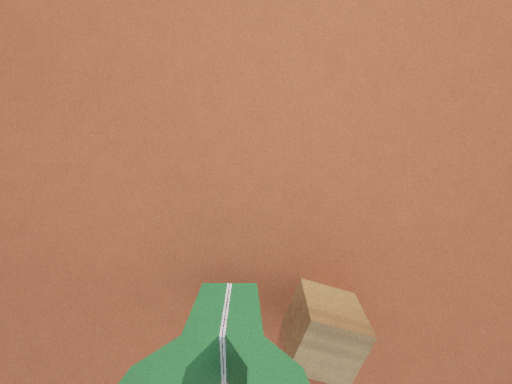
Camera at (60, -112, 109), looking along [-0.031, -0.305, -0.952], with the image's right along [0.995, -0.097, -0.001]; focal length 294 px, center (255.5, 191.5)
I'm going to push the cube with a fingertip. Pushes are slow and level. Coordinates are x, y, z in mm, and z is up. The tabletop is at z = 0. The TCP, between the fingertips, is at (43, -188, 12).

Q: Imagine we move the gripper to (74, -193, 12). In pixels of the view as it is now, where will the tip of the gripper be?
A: (309, 307)

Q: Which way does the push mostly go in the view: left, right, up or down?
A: right

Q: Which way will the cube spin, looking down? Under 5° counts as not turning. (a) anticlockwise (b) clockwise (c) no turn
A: b

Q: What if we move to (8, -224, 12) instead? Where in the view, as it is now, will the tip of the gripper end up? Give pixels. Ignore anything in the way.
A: (160, 377)
